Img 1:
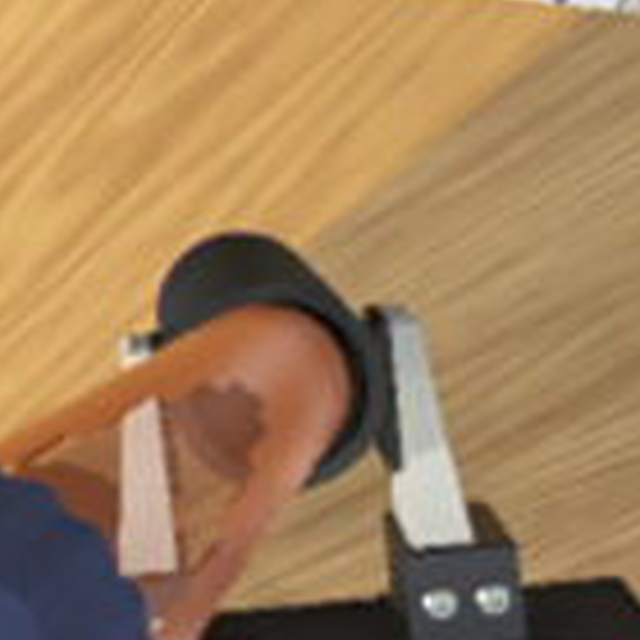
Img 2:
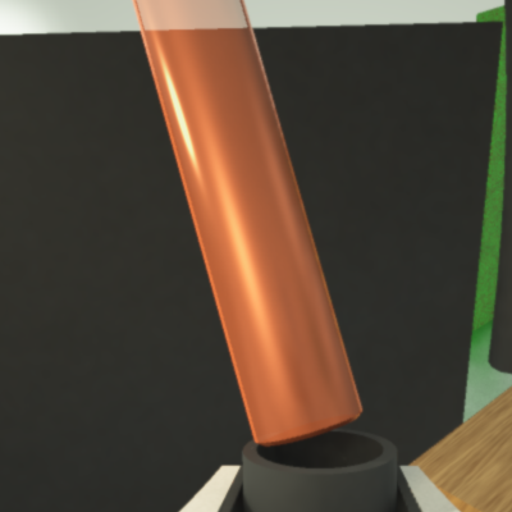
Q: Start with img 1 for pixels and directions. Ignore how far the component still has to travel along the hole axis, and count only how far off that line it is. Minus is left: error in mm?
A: -2.3 mm

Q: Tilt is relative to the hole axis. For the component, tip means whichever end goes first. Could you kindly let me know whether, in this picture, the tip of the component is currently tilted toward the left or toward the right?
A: The tip is tilted toward the right.

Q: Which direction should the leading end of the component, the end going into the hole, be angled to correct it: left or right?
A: left

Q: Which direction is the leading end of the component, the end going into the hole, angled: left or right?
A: right

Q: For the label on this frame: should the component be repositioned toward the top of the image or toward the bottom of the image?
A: Bottom

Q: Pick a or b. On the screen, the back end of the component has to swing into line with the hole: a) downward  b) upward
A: a

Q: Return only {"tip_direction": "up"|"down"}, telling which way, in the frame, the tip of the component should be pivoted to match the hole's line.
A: {"tip_direction": "up"}
